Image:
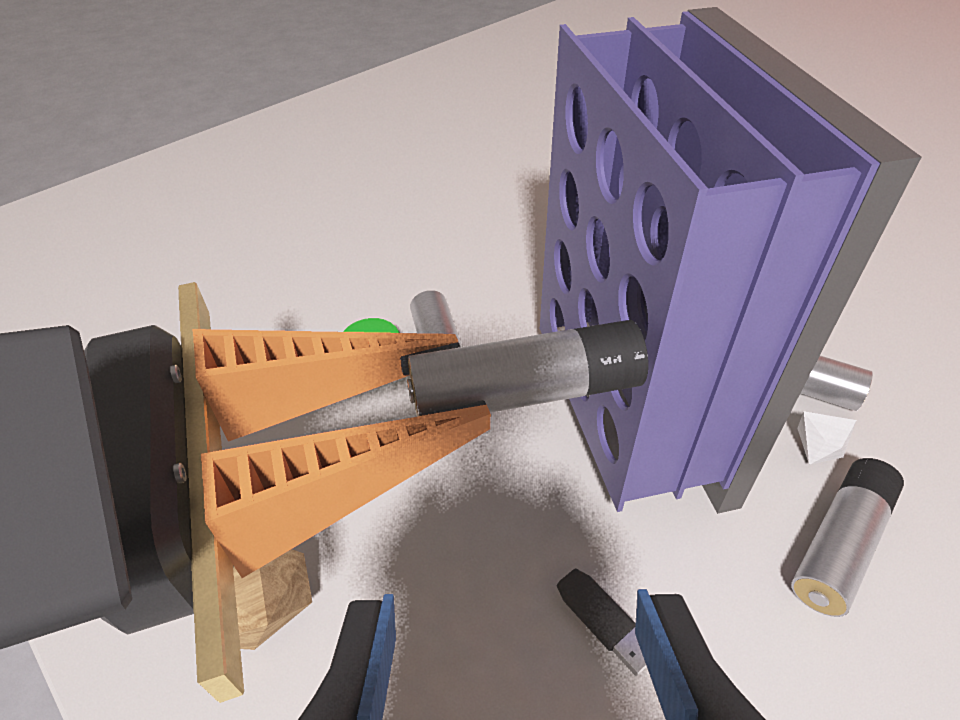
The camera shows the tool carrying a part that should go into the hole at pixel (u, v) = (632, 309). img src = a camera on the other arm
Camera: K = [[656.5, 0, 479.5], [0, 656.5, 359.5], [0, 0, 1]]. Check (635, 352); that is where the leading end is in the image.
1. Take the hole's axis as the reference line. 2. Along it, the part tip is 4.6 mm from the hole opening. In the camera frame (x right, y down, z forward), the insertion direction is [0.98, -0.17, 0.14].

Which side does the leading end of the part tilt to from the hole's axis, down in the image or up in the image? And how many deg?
1° down

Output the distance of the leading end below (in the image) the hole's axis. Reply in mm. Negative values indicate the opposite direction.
14

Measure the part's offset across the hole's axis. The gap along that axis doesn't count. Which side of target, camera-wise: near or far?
Near.

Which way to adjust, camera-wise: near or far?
Far.

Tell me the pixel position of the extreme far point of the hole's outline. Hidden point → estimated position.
(620, 313)

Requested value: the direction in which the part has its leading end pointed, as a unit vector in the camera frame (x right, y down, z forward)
[0.98, -0.16, 0.13]

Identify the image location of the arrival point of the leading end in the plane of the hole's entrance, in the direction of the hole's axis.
(649, 350)
